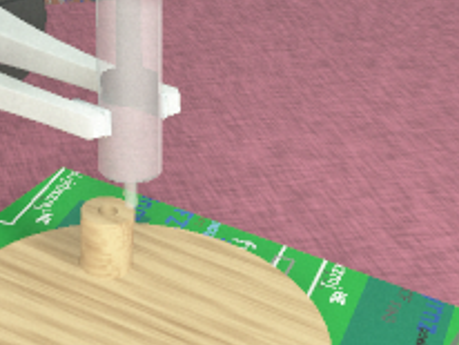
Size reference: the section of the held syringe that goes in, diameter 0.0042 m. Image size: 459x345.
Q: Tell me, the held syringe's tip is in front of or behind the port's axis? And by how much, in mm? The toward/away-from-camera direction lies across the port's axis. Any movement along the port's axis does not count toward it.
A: in front, 7.5 mm
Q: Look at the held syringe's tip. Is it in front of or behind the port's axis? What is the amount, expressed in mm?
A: in front, 7.5 mm
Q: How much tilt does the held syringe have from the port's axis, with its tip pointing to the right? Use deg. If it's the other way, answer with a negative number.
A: 3.1
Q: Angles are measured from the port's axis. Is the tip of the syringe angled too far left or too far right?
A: Too far right
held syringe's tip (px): (130, 205)
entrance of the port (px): (107, 210)
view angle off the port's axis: 58.2 degrees
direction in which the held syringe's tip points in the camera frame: [0.06, 0.92, 0.38]
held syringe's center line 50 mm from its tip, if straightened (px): (138, 47)
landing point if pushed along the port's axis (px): (129, 225)
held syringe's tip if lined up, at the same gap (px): (108, 191)
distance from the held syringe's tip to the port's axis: 9.9 mm
